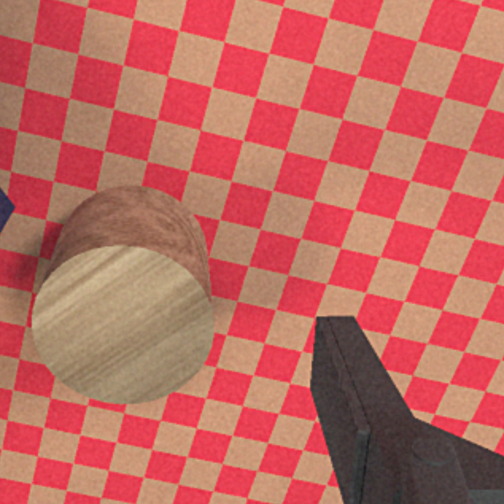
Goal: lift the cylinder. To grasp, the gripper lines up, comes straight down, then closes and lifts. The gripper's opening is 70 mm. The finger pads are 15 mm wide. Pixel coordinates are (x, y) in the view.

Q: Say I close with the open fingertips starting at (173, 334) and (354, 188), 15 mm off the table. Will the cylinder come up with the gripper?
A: No
